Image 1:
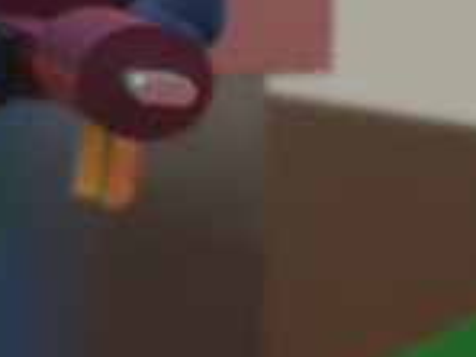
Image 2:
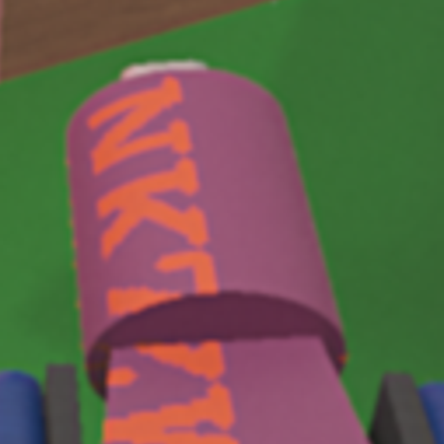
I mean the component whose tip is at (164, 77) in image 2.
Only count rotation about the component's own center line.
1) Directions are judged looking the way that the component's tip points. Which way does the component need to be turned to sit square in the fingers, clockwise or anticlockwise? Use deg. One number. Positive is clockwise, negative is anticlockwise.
8
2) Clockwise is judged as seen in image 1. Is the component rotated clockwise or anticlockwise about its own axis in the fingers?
clockwise
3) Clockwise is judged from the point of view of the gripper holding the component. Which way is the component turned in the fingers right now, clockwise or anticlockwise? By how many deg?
anticlockwise, 8°
